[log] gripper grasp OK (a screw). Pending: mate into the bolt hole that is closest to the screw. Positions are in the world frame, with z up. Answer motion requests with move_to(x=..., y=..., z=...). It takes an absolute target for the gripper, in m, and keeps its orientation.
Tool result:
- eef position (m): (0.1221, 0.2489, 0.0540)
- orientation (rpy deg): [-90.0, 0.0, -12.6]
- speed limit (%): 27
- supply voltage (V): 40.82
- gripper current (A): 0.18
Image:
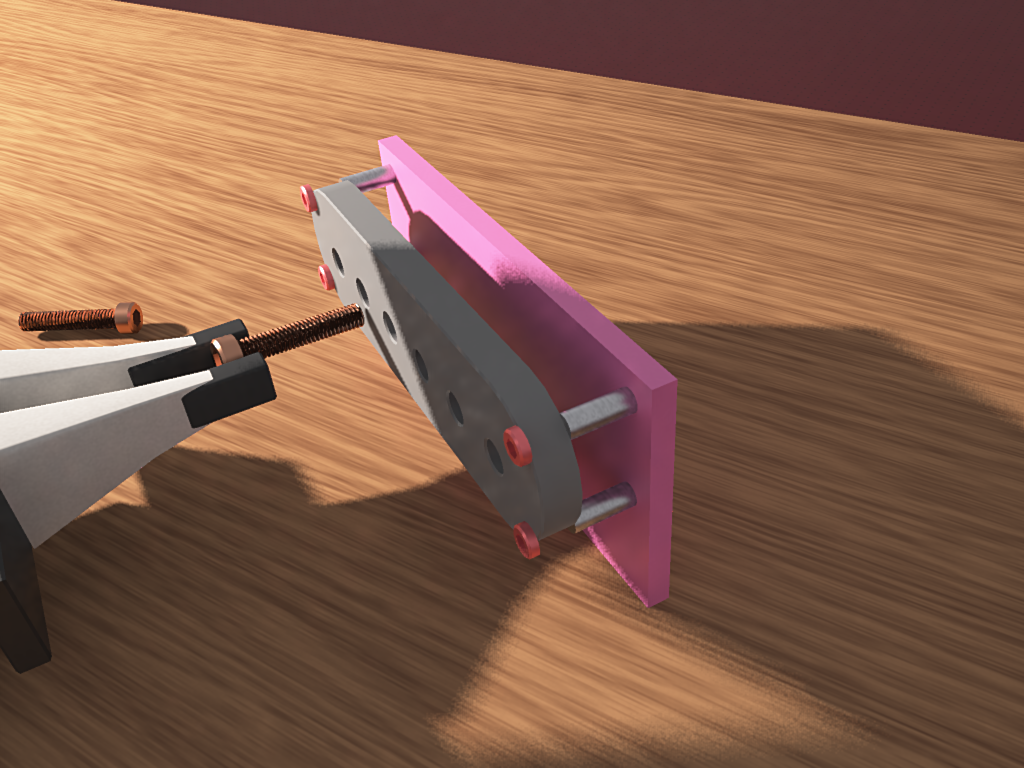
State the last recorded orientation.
[-90.0, 0.0, -12.6]
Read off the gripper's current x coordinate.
0.1221
